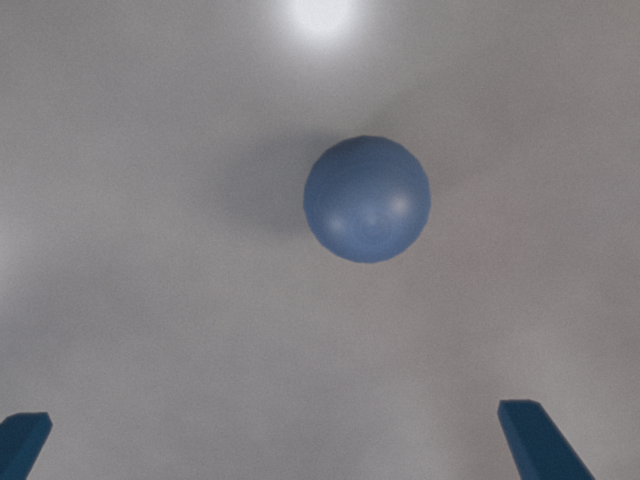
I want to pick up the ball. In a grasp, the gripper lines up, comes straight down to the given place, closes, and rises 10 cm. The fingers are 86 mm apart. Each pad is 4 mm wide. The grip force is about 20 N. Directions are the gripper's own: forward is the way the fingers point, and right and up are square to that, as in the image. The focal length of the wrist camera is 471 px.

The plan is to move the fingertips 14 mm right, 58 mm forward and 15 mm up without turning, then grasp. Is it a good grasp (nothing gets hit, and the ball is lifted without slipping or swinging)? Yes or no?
Yes

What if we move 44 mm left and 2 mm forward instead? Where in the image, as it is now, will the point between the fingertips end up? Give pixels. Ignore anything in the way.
(52, 408)

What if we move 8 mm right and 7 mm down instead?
(316, 436)

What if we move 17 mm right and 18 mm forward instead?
(356, 344)

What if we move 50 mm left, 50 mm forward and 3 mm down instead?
(115, 281)

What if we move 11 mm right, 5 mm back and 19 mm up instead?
(330, 357)

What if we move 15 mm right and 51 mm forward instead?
(341, 266)

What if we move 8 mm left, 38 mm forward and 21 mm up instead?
(246, 223)

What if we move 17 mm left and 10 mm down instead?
(193, 449)
